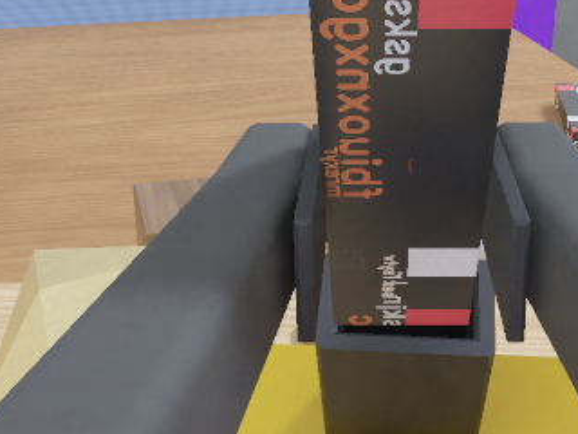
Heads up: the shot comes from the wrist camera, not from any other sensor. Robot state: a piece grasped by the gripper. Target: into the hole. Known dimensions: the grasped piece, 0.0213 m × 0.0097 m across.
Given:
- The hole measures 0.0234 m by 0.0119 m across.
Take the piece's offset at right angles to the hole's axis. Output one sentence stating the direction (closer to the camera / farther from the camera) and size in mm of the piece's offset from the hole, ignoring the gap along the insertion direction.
The piece is 6.2 mm closer to the camera.

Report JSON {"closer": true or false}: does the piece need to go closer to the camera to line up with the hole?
{"closer": false}

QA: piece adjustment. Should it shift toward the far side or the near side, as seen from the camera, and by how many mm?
Far side, 6.2 mm

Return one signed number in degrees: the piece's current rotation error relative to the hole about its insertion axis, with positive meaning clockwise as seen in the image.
-3

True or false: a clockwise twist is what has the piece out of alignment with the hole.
False

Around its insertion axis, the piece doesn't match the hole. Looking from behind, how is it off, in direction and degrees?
Counter-clockwise by 3°

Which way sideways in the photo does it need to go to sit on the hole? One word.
right

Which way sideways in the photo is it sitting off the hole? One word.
left

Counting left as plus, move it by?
-1.1 mm
